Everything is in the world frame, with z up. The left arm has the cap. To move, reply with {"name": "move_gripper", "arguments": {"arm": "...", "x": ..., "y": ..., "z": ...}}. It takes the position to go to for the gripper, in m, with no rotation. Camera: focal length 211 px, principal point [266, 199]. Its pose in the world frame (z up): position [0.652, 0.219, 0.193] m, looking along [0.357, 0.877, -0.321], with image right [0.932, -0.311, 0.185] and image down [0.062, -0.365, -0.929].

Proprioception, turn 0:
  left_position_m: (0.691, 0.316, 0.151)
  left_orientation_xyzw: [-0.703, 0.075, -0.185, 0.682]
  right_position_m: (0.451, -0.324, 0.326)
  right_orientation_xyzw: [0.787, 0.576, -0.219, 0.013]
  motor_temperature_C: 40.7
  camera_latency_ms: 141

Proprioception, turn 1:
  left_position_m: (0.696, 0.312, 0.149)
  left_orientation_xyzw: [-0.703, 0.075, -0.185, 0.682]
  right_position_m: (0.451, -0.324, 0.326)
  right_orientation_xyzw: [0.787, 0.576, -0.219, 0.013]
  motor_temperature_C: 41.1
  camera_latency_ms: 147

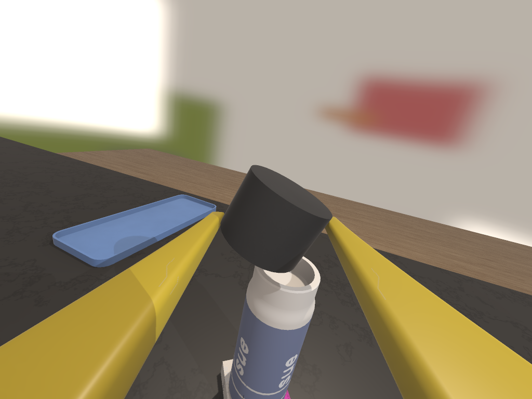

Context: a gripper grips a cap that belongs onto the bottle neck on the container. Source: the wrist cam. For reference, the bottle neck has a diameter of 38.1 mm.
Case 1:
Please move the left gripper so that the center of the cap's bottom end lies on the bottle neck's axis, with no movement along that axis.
{"name": "move_gripper", "arguments": {"arm": "left", "x": 0.716, "y": 0.310, "z": 0.149}}
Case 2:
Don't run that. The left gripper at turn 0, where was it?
(0.691, 0.316, 0.151)
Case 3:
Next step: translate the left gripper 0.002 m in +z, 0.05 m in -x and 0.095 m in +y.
{"name": "move_gripper", "arguments": {"arm": "left", "x": 0.646, "y": 0.407, "z": 0.151}}
